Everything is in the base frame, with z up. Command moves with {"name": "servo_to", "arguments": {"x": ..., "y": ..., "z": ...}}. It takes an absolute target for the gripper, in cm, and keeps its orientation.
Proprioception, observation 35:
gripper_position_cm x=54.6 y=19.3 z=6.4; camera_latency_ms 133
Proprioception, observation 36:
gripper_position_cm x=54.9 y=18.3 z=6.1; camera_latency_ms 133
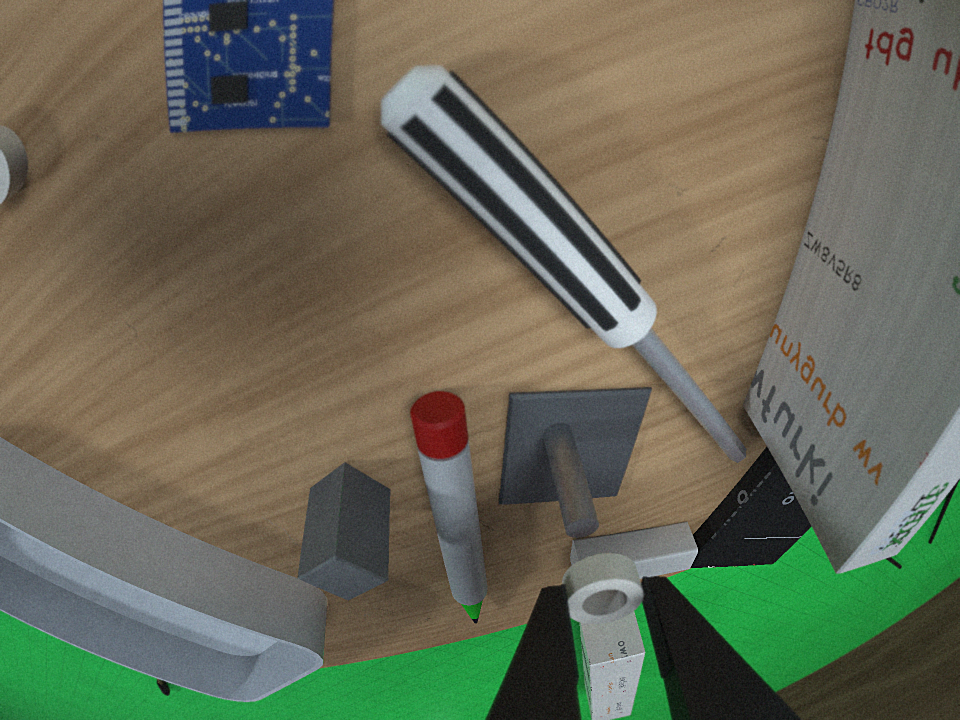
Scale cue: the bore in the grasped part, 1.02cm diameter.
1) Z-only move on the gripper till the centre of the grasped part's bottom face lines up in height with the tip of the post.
{"name": "servo_to", "arguments": {"x": 54.9, "y": 18.3, "z": 5.0}}

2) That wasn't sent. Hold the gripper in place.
{"name": "servo_to", "arguments": {"x": 54.9, "y": 18.3, "z": 6.1}}

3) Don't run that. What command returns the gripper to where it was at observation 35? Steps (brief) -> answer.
Now at x=54.9 y=18.3 z=6.1
Move by x=-0.3 y=1.0 z=0.3
x: 54.9 - 0.3 = 54.6
y: 18.3 + 1.0 = 19.3
z: 6.1 + 0.3 = 6.4
=> {"name": "servo_to", "arguments": {"x": 54.6, "y": 19.3, "z": 6.4}}
